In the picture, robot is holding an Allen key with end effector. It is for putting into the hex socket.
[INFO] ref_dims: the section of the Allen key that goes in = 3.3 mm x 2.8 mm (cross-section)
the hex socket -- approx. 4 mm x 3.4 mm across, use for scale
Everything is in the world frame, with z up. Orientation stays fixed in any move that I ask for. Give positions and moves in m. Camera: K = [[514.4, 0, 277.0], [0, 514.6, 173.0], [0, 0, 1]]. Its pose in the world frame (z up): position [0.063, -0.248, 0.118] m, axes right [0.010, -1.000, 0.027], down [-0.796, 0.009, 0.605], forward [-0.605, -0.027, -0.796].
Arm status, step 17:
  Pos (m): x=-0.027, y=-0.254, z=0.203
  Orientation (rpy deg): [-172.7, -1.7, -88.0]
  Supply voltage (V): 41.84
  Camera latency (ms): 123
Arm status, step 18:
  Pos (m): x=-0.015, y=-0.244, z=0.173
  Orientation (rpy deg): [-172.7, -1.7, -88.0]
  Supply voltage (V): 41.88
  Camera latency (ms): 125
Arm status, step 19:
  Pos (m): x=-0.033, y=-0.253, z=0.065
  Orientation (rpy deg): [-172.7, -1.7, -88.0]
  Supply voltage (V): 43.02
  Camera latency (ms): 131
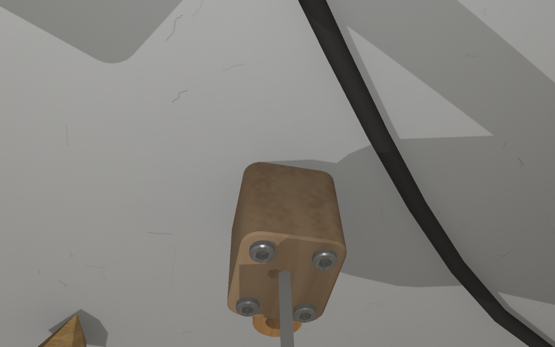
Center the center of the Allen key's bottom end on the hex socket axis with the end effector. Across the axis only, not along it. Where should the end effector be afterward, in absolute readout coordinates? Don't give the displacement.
x=-0.038, y=-0.251, z=0.065
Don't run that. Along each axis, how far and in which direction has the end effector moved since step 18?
x=-0.018, y=-0.009, z=-0.108
